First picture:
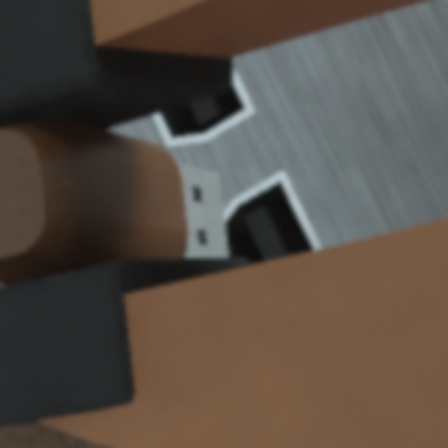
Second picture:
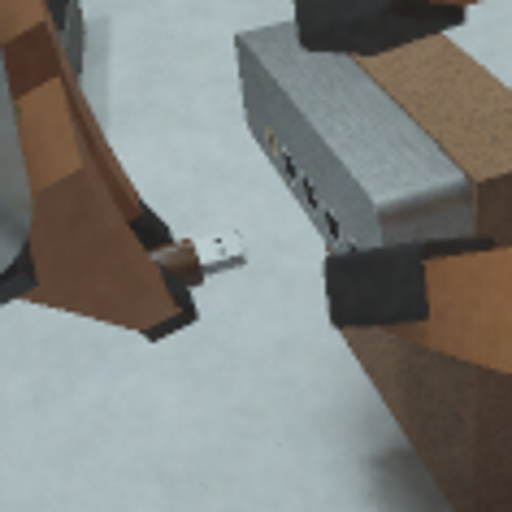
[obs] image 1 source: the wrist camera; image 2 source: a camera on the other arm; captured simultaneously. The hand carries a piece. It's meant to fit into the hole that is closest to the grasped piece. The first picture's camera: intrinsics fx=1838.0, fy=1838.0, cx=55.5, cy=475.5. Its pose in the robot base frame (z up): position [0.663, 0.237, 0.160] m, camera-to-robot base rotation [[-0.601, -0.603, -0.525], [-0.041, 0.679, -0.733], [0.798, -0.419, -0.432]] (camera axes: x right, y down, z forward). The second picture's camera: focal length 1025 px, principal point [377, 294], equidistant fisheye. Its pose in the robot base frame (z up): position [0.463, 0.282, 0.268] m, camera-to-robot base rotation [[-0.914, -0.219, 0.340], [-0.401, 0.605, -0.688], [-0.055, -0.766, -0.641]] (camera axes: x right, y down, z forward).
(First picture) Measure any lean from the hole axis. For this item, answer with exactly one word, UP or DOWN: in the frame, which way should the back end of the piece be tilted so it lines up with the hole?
DOWN
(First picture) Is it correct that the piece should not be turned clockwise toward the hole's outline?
Yes
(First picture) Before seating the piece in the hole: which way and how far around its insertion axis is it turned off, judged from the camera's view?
clockwise 19°
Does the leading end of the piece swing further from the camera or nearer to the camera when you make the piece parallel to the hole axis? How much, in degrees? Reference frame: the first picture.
1° further
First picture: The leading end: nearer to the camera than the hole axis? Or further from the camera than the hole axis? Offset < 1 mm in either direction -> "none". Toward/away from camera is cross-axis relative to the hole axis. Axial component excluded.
nearer
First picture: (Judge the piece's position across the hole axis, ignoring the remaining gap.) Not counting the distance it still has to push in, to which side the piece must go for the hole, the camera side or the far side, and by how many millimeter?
To the far side, 1.8 mm.
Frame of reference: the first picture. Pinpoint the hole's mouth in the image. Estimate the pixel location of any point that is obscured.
[264, 240]
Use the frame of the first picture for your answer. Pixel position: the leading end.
[185, 227]
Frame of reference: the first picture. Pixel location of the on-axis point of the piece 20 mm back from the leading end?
[82, 210]
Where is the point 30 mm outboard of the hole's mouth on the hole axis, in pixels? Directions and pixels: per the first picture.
[144, 233]
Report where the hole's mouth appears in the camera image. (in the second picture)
[332, 225]
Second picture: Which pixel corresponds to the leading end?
[241, 248]
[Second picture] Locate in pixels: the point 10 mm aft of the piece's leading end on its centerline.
[204, 258]
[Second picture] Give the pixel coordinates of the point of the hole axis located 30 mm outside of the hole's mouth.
[225, 258]
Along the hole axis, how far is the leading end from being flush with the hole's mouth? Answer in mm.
25.3 mm
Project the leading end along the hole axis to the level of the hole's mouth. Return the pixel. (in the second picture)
[332, 220]
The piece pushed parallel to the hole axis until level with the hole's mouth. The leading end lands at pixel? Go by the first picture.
[282, 234]
